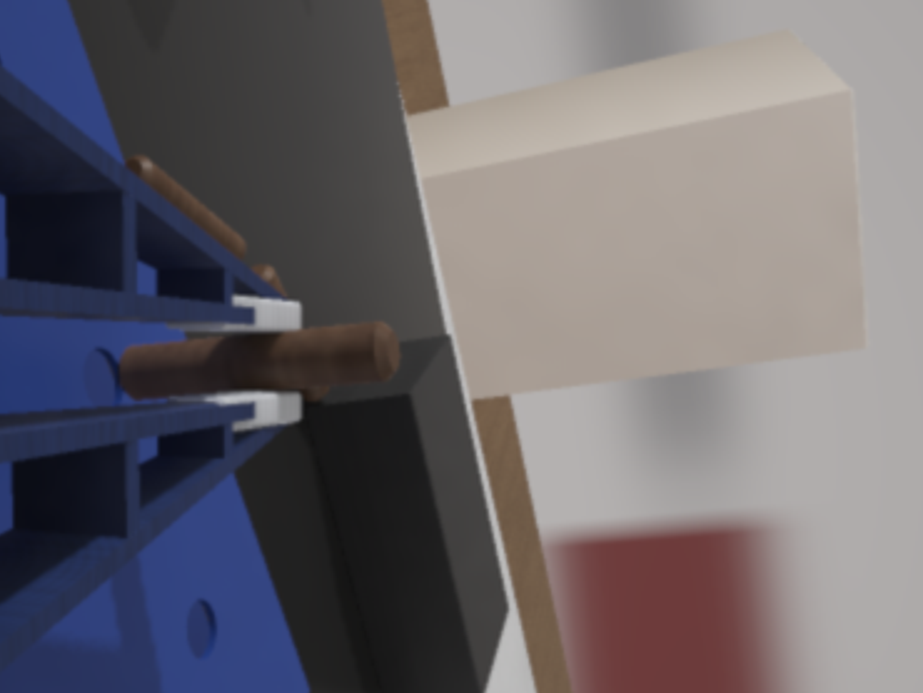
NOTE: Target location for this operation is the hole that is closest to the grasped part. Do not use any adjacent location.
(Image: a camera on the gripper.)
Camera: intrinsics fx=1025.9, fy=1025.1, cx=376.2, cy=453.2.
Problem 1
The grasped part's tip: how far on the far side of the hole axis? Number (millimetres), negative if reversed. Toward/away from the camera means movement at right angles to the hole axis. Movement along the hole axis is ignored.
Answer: -3
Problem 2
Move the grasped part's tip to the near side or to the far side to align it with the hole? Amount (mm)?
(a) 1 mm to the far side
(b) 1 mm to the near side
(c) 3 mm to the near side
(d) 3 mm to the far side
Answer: d
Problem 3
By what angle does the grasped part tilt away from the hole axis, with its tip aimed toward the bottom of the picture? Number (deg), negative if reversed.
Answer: -3
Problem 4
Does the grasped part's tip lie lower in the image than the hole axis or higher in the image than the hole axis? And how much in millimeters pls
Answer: higher, 1 mm
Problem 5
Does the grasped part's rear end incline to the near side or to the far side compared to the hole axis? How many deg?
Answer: 0°
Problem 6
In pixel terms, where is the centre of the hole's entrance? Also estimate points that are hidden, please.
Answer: (103, 380)
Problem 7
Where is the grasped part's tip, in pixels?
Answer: (126, 374)
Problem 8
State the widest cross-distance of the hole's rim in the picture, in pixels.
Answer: 68 px
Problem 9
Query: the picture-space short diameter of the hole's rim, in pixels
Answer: 38 px
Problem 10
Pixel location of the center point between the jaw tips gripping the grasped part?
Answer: (275, 362)
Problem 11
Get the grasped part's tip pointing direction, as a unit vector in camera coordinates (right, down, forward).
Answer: [-0.95, 0.05, 0.32]
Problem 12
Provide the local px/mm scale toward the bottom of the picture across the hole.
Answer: 5.8
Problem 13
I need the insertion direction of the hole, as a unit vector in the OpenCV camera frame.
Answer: [-0.94, 0.11, 0.33]
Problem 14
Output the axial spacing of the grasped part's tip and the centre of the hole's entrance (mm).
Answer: 7 mm
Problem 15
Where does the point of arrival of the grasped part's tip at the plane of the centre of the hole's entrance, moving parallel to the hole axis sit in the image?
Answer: (93, 379)
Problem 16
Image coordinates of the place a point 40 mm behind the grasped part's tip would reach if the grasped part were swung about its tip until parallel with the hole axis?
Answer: (347, 339)
